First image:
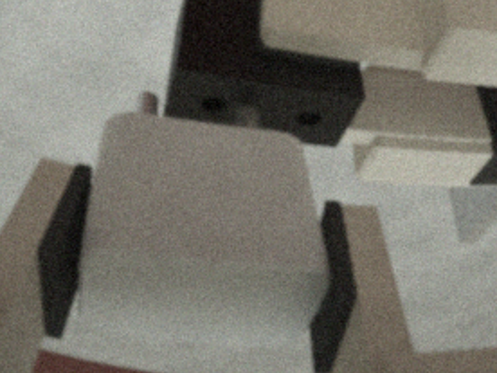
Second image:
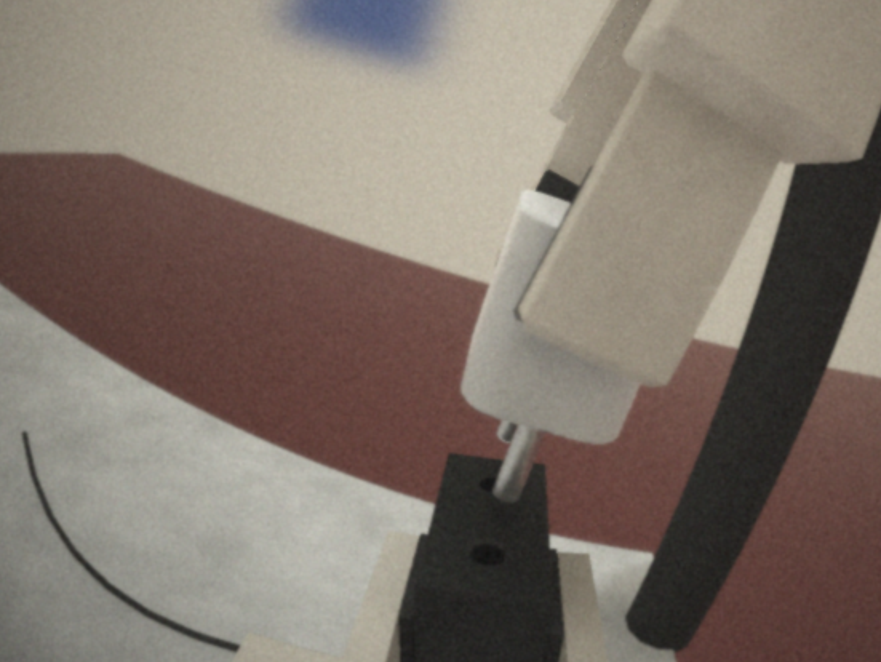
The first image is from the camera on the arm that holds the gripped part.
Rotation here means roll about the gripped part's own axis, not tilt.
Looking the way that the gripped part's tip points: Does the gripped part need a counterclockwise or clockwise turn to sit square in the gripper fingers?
counterclockwise
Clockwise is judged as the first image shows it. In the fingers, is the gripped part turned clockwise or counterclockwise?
clockwise
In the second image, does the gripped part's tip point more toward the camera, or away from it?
away
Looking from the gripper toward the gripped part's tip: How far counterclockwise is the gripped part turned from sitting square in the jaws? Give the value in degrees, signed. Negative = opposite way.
-5
